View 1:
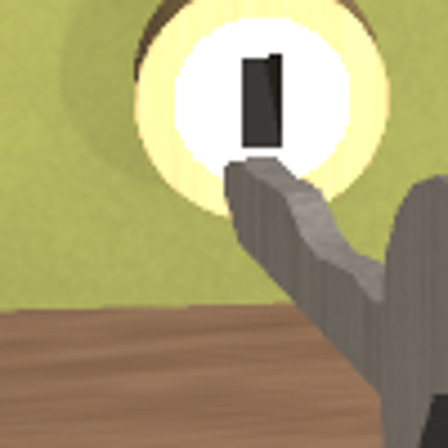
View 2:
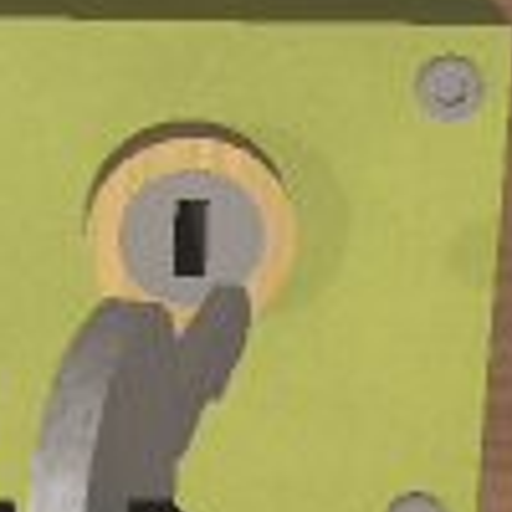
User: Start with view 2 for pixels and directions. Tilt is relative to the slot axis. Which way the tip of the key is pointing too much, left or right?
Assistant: It points too much to the right.

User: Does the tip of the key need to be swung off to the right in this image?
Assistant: No.

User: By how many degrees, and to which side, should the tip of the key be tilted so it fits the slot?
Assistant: 15.1° to the left

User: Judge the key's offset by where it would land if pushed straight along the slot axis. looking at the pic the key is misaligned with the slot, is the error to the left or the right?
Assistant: to the right

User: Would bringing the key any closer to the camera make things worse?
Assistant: No

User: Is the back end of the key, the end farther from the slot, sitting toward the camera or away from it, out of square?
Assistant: Toward the camera

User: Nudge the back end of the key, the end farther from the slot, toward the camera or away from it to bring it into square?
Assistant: Away from it

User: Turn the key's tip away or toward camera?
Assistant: toward
